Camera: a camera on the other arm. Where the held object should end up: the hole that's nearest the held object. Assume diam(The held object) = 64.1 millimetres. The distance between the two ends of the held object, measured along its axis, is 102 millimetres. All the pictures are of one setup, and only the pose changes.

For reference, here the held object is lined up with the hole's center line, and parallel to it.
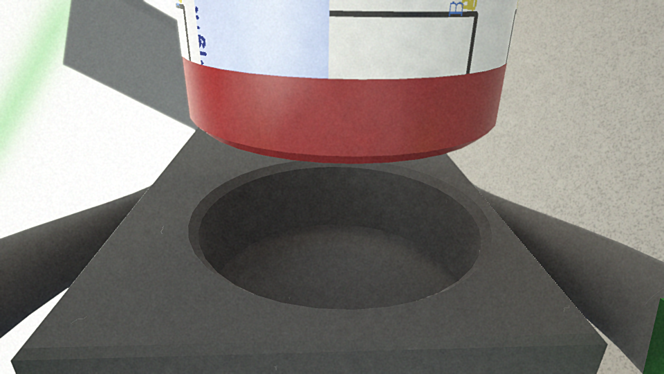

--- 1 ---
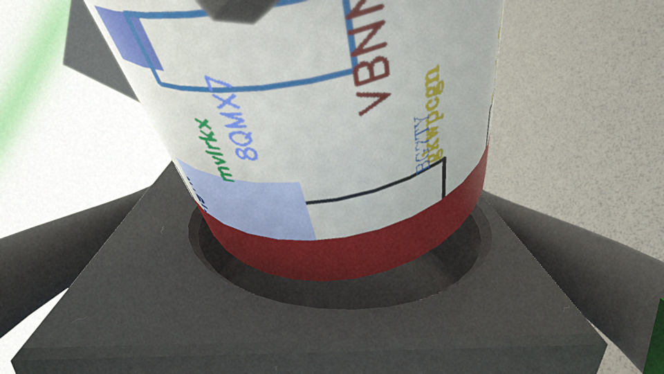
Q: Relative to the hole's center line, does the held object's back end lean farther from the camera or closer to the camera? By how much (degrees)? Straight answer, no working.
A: 19° closer
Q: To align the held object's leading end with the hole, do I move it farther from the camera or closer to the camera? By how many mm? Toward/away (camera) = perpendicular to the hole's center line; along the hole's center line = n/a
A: 0.0 mm
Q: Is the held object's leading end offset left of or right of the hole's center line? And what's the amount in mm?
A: 0.1 mm left
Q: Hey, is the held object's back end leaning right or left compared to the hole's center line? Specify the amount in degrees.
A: 10° left

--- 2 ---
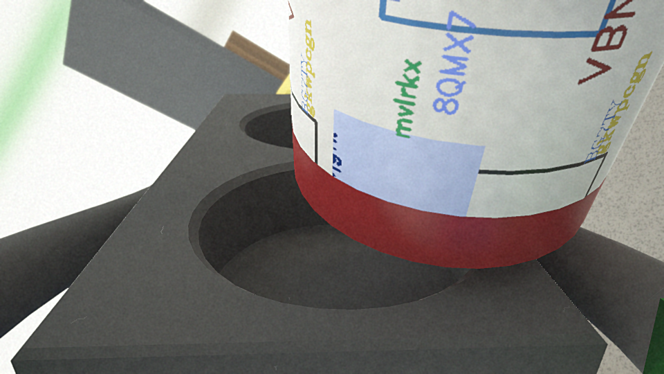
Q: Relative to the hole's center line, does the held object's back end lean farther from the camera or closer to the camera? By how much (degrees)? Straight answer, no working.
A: 12° closer
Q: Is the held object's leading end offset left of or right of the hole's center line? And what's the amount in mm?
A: 21.2 mm right
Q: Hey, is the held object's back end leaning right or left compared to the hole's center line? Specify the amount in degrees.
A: 2° right

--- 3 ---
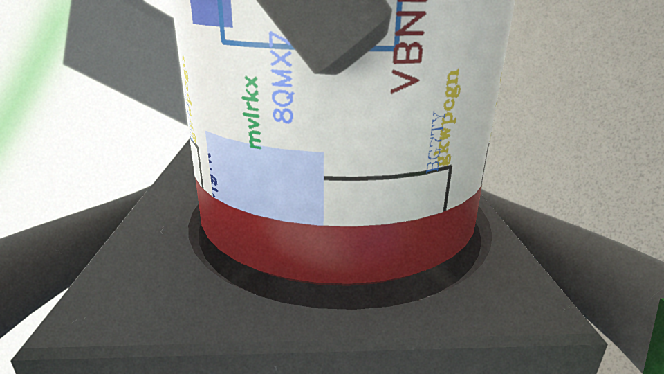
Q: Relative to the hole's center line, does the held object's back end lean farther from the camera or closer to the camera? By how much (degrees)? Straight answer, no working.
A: 0°
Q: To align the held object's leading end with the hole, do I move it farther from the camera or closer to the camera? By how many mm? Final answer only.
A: 0.0 mm
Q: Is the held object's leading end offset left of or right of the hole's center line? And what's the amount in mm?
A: 0.5 mm left
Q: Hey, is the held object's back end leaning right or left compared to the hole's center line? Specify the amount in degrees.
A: 0°

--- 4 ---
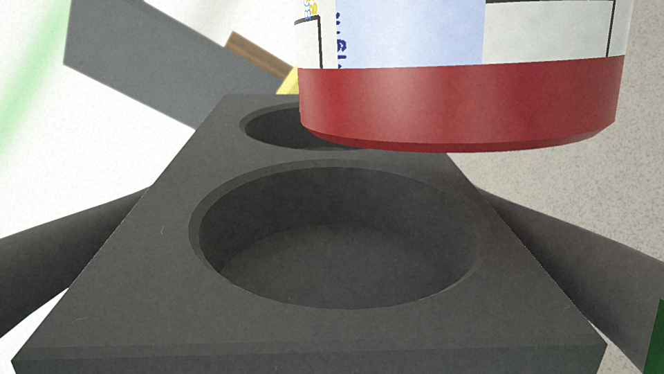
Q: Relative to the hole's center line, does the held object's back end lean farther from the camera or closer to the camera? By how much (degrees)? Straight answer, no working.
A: 7° farther
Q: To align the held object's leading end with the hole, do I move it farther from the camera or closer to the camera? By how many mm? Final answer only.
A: 4.0 mm closer
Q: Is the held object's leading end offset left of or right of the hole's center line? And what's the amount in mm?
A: 22.6 mm right
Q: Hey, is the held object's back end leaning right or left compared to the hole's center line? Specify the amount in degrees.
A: 5° left

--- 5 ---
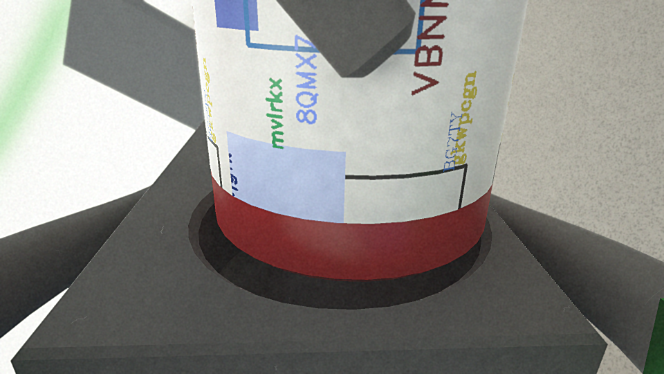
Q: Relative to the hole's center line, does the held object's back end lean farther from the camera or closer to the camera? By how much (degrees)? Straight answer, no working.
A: 0°
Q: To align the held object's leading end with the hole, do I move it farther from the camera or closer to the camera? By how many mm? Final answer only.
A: 2.0 mm closer
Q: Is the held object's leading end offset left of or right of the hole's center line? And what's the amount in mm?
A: 2.3 mm right
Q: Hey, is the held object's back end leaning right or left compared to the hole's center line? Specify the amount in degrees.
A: 0°

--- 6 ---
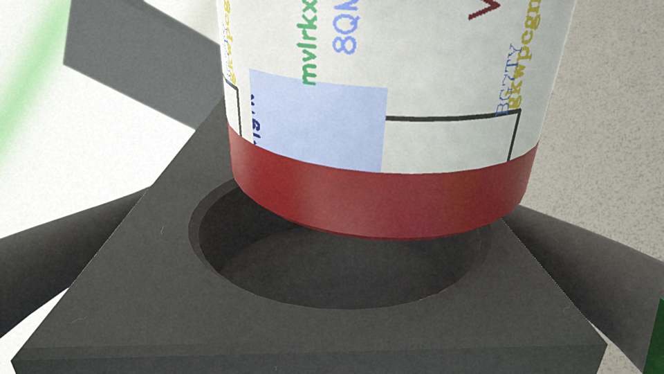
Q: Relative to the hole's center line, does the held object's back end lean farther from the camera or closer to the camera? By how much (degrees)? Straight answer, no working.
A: 2° closer
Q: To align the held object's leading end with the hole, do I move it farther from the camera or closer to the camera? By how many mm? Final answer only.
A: 0.8 mm farther
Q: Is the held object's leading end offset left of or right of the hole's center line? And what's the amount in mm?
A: 7.9 mm right
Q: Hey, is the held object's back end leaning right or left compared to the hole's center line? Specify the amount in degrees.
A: 1° right

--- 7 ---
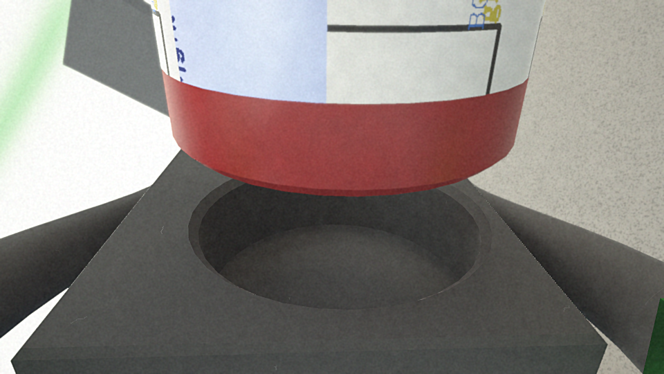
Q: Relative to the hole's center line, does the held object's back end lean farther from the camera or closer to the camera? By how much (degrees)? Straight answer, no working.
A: 2° closer
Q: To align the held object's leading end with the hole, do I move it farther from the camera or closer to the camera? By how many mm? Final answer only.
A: 9.7 mm farther
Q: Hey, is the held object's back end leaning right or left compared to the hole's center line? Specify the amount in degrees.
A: 0°
